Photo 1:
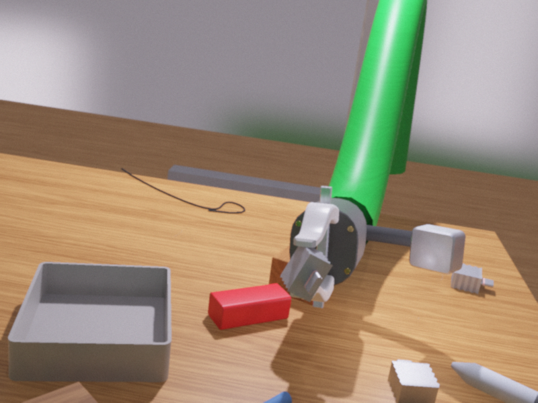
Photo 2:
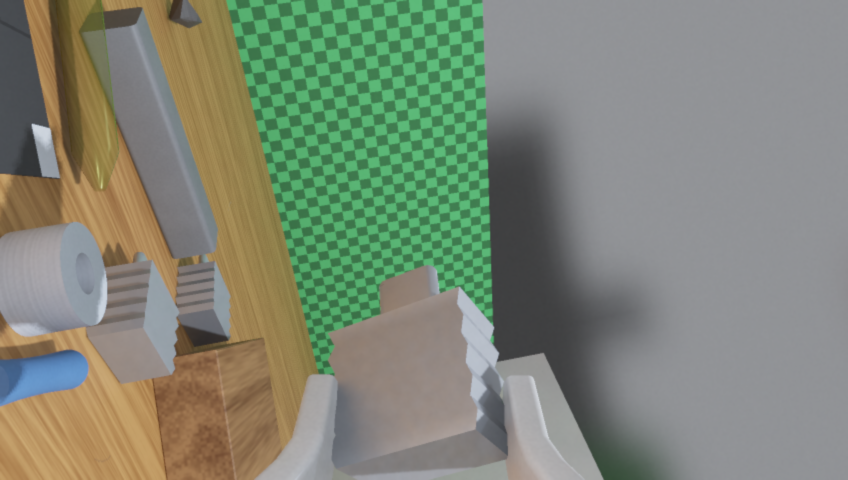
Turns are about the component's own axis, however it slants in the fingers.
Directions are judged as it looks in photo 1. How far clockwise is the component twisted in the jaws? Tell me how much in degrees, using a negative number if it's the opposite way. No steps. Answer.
27
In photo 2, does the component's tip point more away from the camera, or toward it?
away
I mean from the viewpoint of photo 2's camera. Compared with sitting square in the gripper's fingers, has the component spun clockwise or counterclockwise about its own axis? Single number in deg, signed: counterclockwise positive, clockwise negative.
27
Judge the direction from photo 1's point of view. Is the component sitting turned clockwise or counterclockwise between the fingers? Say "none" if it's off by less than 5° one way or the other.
clockwise
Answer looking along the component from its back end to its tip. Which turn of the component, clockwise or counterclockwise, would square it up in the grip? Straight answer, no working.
clockwise
